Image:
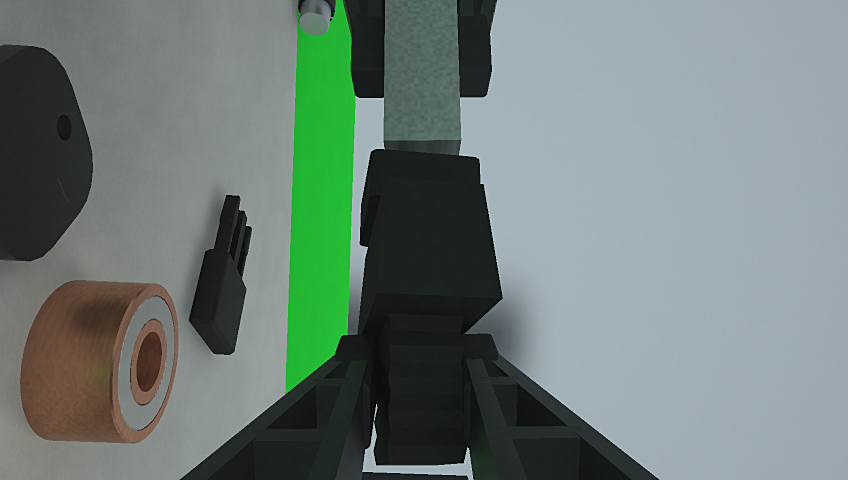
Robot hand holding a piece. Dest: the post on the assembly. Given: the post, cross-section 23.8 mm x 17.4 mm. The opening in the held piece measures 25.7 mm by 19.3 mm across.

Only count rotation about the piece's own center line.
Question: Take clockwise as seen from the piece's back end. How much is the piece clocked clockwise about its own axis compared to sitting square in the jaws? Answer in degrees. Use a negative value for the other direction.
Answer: 9

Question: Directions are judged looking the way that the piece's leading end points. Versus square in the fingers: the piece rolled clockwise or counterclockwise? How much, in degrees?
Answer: Clockwise, 9 deg

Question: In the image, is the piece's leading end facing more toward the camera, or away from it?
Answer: Away

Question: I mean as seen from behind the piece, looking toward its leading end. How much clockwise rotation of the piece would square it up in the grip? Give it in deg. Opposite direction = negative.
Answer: -9

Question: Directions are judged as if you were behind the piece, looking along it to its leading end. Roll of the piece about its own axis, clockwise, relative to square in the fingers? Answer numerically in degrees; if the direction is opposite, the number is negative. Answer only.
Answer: 9
